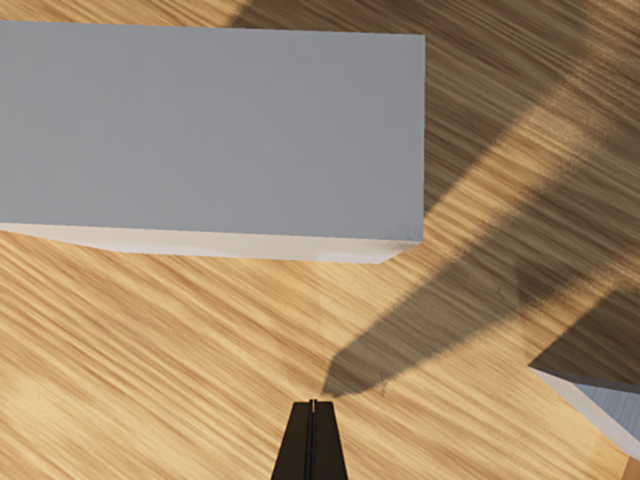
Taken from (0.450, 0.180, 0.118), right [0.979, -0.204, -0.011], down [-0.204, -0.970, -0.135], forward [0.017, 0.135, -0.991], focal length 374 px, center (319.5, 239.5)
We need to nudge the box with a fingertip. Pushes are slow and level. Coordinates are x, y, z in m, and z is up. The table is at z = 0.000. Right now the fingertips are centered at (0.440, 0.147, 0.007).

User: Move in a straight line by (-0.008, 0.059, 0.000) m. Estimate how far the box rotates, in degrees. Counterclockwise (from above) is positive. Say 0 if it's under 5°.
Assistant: 0

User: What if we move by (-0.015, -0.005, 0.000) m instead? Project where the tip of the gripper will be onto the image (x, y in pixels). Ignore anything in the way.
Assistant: (263, 441)

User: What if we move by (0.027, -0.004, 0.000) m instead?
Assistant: (409, 404)
